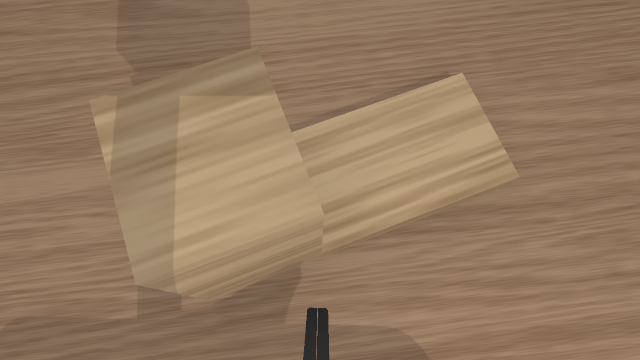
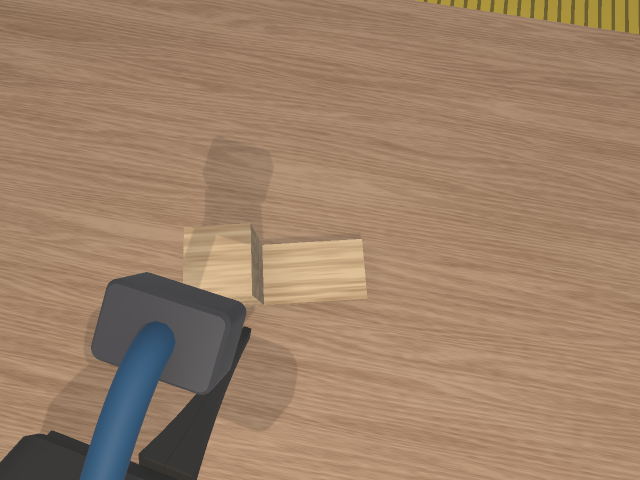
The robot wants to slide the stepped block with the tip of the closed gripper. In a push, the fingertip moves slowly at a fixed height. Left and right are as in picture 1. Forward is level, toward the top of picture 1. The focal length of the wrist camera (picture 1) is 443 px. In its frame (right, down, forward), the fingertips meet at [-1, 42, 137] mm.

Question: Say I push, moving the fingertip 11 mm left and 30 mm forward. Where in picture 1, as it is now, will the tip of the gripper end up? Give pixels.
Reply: [284, 220]

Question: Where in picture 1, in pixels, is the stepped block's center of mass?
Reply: [272, 186]

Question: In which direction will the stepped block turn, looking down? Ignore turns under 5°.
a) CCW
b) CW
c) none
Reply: c

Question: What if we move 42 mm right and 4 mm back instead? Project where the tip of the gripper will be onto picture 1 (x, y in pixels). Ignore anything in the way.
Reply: [453, 329]

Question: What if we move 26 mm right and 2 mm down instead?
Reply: [398, 317]
